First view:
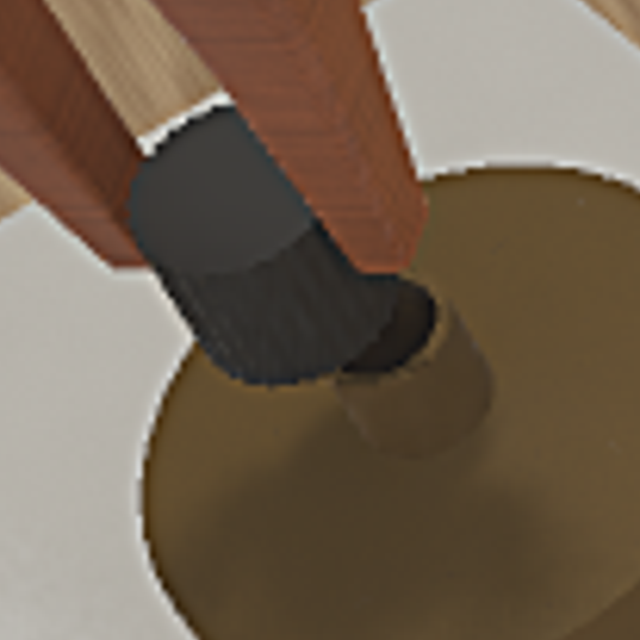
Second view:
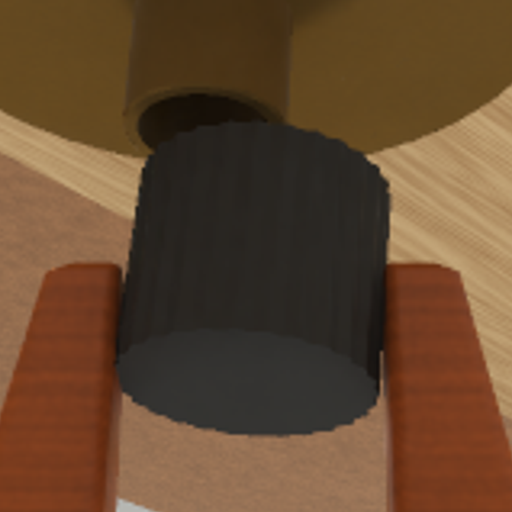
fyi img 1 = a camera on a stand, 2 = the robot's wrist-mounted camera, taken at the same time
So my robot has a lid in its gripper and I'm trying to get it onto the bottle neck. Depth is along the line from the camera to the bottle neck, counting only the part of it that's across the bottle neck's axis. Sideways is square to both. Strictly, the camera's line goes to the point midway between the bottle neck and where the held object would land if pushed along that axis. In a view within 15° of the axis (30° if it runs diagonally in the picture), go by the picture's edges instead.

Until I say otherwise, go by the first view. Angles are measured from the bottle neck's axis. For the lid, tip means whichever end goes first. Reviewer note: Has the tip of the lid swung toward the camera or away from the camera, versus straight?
The tip has swung 2° away from the camera.
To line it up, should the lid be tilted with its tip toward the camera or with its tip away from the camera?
Tilt it 2° with its tip toward the camera.
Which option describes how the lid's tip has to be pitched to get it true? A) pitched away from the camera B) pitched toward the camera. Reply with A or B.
B
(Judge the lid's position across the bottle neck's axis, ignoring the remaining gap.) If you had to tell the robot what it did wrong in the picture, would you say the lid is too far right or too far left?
I'd say it's too far left.
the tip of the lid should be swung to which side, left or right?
right
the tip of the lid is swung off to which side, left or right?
left
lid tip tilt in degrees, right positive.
-2
